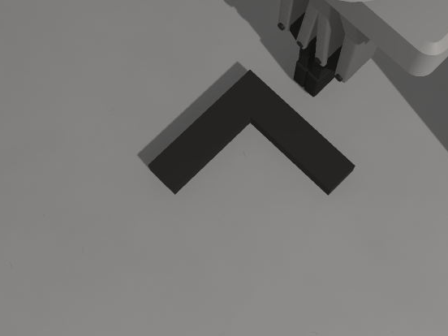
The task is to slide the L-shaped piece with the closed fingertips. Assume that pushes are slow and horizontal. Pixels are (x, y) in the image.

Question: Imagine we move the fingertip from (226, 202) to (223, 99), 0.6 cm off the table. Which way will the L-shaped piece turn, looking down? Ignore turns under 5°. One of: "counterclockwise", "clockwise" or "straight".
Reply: clockwise
